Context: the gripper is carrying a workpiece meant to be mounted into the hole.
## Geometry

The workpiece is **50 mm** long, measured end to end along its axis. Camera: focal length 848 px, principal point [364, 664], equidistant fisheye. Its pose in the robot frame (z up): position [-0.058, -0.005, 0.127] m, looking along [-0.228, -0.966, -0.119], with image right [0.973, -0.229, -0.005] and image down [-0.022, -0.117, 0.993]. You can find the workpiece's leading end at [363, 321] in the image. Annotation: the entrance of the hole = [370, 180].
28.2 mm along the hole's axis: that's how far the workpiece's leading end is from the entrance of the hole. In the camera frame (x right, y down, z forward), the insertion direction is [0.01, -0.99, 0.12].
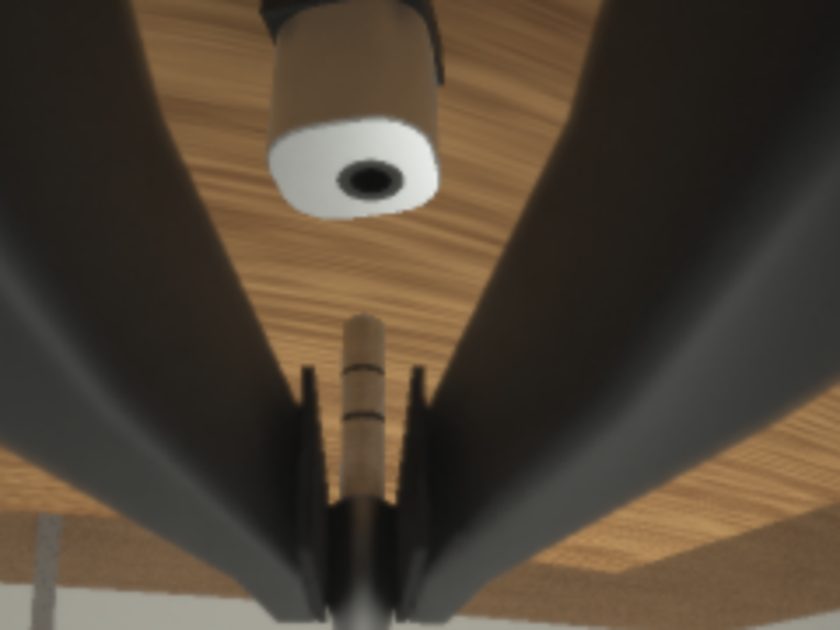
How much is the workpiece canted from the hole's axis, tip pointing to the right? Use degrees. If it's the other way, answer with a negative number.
0
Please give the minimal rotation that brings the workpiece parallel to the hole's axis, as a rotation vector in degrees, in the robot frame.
[0, 0, 0]
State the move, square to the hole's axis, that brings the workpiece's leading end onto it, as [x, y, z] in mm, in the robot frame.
[0.9, -0.5, 0.0]
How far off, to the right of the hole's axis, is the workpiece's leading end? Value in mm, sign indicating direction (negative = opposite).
-1
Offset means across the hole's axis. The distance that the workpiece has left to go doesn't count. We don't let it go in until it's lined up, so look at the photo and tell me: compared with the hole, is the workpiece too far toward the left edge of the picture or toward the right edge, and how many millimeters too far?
Toward the left edge, 1 mm
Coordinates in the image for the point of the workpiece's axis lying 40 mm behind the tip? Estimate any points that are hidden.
[362, 578]
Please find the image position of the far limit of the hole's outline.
[370, 193]
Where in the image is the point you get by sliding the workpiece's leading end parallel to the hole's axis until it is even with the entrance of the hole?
[364, 179]
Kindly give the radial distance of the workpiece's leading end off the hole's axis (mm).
1 mm
